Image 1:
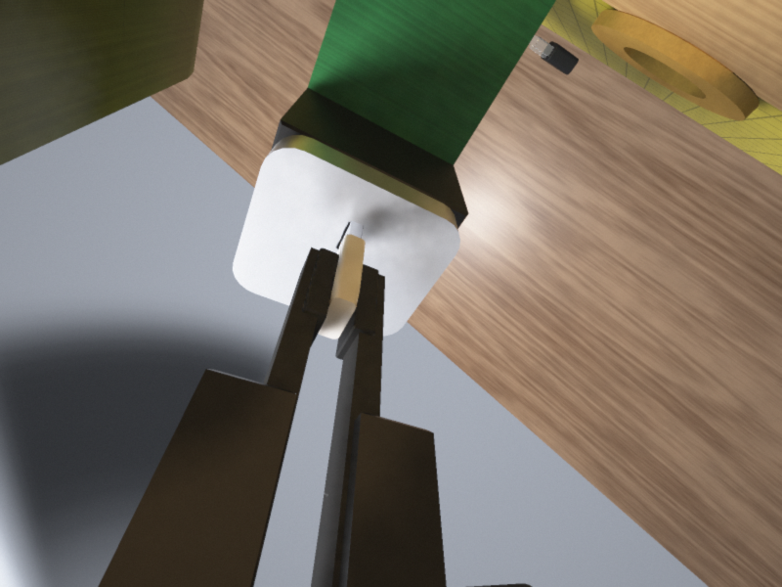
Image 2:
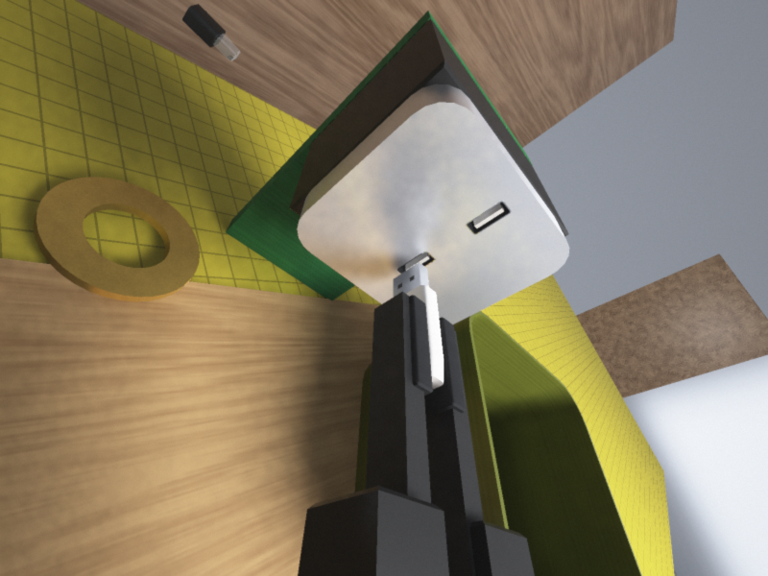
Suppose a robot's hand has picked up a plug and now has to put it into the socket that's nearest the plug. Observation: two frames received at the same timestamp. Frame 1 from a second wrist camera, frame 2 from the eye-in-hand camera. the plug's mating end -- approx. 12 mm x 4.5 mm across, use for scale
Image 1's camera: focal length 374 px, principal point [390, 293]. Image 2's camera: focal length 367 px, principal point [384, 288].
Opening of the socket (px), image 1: [348, 237]
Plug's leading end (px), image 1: [351, 236]
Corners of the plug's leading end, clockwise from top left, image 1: [351, 220], [363, 225], [350, 251], [339, 246]
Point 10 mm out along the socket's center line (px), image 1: [345, 253]
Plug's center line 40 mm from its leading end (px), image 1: [337, 311]
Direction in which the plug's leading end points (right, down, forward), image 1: [0.01, -0.64, 0.77]
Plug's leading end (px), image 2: [409, 273]
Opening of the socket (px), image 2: [416, 264]
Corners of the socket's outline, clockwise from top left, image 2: [397, 269], [425, 251], [435, 259], [406, 277]
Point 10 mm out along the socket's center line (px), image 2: [417, 285]
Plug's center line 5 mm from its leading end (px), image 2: [410, 284]
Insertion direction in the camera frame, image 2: [0.02, -0.72, 0.69]
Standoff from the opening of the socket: 2.8 mm
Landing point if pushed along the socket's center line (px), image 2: [409, 268]
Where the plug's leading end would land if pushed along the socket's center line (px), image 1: [351, 232]

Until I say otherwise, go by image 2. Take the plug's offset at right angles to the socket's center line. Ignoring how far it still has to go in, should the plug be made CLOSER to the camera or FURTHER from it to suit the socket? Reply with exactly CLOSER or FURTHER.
CLOSER

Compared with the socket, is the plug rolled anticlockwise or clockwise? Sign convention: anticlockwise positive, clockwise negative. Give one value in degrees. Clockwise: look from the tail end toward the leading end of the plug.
1
